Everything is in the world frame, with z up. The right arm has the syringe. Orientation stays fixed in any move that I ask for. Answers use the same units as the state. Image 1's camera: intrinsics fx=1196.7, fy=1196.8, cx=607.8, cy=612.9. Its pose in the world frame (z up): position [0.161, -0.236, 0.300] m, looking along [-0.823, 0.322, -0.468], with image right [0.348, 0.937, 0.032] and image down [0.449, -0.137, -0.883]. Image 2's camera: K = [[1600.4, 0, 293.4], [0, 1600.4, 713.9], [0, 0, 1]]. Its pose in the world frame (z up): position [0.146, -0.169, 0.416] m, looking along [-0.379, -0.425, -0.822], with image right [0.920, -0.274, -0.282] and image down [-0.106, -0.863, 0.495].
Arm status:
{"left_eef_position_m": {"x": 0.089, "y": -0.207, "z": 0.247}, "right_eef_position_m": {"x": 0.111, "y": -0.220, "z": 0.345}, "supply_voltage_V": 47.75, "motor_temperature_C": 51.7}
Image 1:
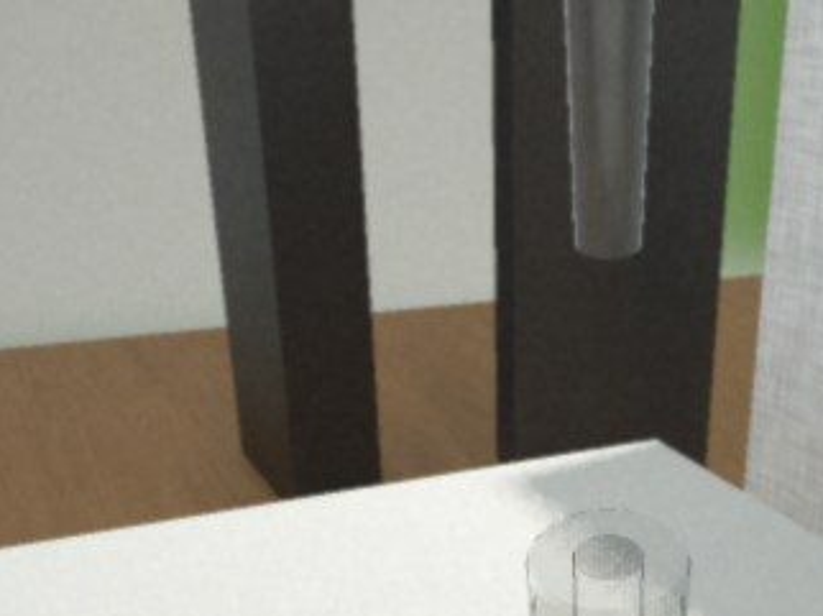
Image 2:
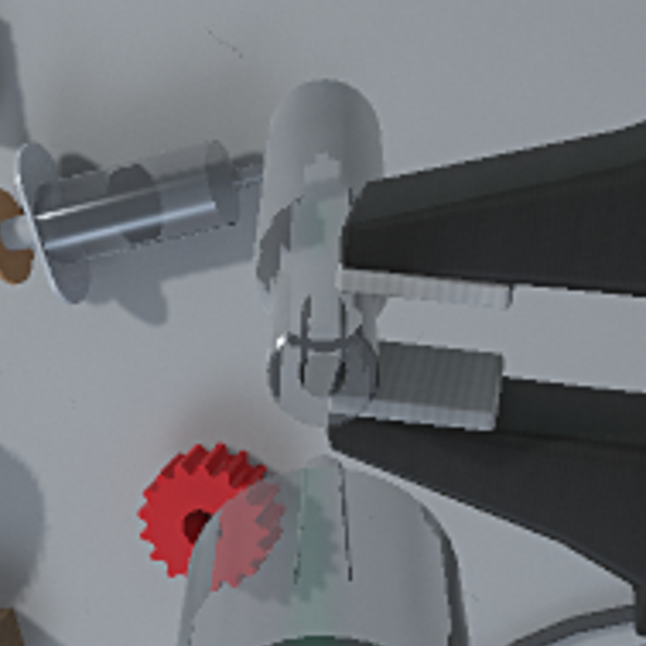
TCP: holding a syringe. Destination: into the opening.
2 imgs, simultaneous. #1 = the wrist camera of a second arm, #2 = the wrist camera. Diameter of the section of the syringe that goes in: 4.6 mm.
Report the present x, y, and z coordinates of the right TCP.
{"x": 0.111, "y": -0.220, "z": 0.345}
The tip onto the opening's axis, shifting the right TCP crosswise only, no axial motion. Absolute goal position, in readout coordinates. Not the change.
{"x": 0.111, "y": -0.220, "z": 0.345}
